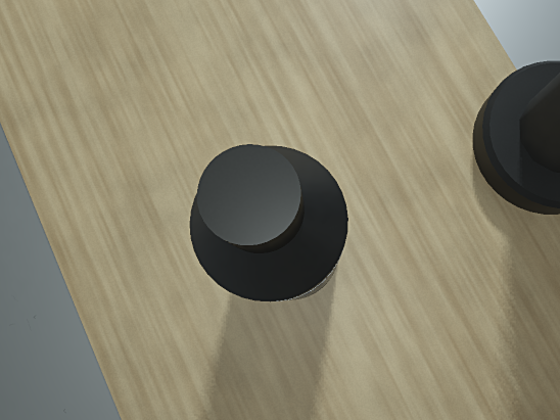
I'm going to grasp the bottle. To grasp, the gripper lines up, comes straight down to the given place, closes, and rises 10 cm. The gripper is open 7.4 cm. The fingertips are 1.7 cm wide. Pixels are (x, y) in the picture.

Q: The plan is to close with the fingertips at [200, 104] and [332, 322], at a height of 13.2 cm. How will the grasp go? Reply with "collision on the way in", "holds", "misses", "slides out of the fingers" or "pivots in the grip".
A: holds
